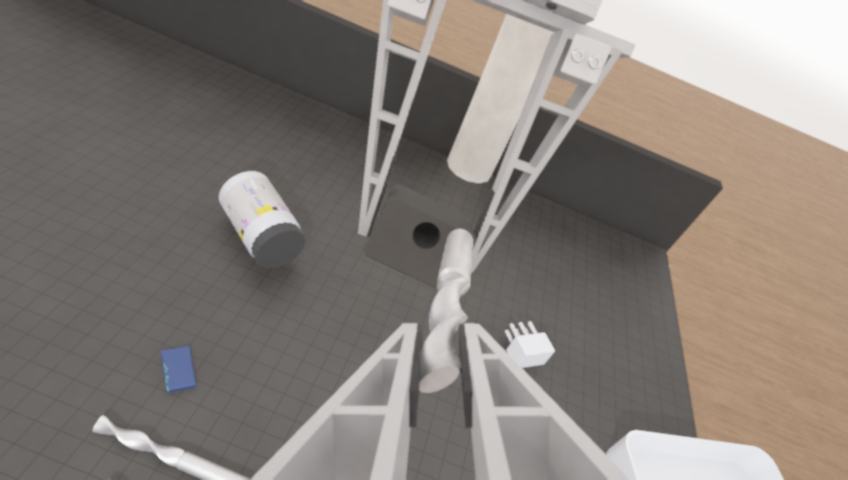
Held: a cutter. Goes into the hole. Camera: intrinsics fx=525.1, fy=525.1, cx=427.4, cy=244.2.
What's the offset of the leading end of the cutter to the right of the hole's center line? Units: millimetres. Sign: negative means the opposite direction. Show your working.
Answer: Leading end at [460, 240], hole at [426, 235]
Gap along the axis ≈ 7.9 mm
Pushed straight in, it lands at [459, 236]
Its miss has a component of 32.7 px right
Scale that way ≈ 2.07 px/mm
Offset = 32.7 / 2.07 = 15.8 mm
Final answer: 15.8

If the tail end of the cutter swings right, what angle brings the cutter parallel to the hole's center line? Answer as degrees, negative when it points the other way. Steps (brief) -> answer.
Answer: Leading end at [460, 240]
50 mm back along its center line: [454, 280]
If it were straight, that would be at [468, 274]
The difference has a component of 14.0 px left
At about 2.64 px/mm, that's 14.0 / 2.64 = 5.3 mm
Its tail end leans asin(5.3 / 50) = 6° that way, so its leading end points right
Final answer: 6

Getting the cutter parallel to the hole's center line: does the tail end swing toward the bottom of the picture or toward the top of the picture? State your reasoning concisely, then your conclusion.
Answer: Leading end at [460, 240]
50 mm back along its center line: [454, 280]
If it were straight, that would be at [468, 274]
The difference has a component of 6.1 px toward the bottom of the picture
At about 2.51 px/mm, that's 6.1 / 2.51 = 2.4 mm
Its tail end leans asin(2.4 / 50) = 3° that way, so its leading end points toward the top of the picture
Final answer: up
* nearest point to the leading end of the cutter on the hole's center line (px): [426, 239]
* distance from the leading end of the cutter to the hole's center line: 15.8 mm
